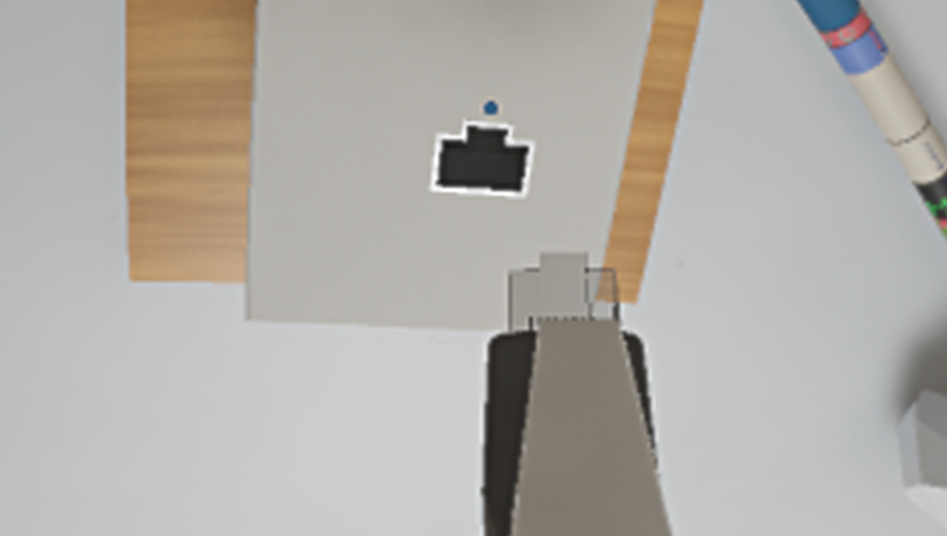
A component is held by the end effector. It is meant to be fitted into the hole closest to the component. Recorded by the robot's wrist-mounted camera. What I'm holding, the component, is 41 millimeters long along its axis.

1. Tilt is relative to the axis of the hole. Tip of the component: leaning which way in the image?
Right
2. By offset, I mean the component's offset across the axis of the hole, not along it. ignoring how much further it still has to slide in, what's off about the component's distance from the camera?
it's too far
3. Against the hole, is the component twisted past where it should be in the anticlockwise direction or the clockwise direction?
anticlockwise
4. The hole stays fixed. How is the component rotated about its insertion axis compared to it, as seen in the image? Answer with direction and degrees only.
counterclockwise 10 degrees
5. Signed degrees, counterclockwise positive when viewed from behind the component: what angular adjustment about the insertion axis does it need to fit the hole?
-10
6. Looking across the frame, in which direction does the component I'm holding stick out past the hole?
To the right.
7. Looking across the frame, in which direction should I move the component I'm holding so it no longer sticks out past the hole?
To the left.
